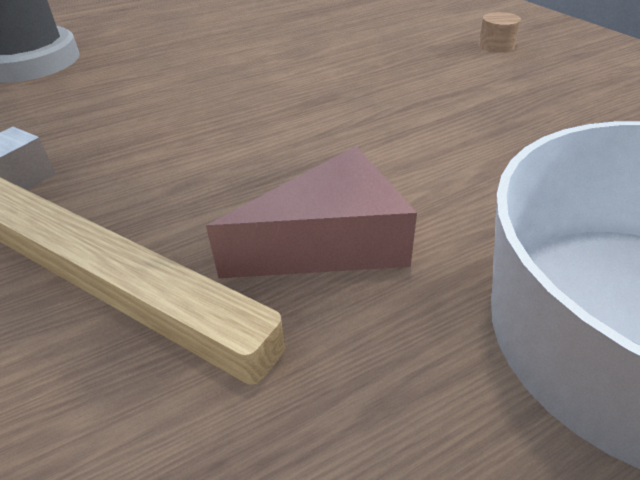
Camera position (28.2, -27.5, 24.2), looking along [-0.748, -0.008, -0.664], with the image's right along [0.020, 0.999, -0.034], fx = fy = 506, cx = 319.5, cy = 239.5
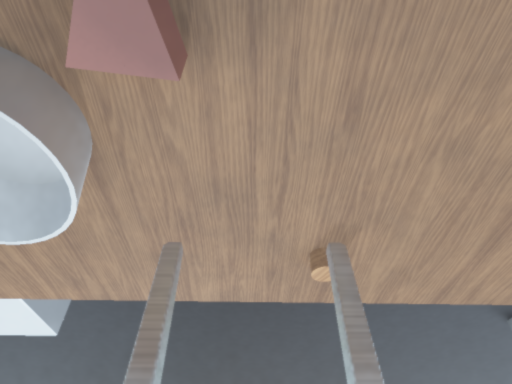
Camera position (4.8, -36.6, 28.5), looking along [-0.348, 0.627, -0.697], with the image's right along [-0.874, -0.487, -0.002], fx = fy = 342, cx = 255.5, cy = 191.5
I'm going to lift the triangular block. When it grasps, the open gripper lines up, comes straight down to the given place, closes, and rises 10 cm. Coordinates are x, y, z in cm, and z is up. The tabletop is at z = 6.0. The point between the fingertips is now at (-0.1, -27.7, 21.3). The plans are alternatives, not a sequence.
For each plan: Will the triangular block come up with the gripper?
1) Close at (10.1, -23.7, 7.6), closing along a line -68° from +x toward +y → No.
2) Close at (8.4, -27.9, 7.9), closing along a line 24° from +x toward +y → Yes.
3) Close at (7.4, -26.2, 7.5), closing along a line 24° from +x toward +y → No.
